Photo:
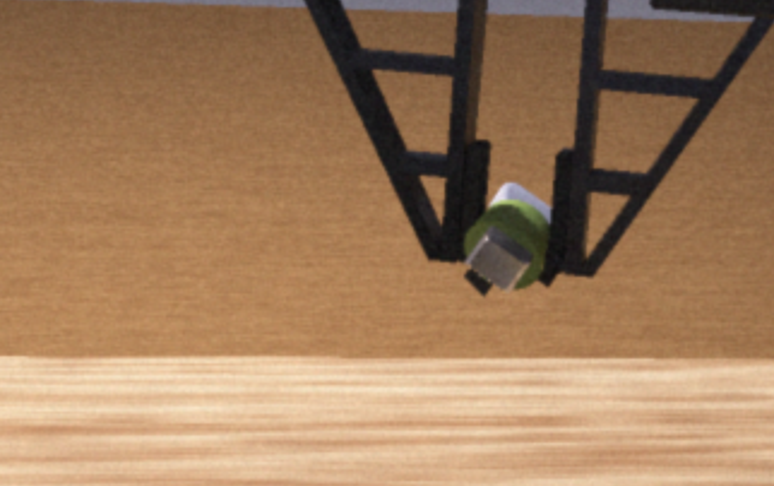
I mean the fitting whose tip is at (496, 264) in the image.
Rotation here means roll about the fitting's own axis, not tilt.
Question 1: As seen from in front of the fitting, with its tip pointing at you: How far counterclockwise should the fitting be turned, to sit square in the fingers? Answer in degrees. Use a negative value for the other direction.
30
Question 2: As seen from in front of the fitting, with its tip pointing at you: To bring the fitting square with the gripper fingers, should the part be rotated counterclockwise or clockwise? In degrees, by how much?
counterclockwise, 30°
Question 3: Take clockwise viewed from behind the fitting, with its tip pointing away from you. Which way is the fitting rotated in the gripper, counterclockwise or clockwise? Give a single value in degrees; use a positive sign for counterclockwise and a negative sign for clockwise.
30
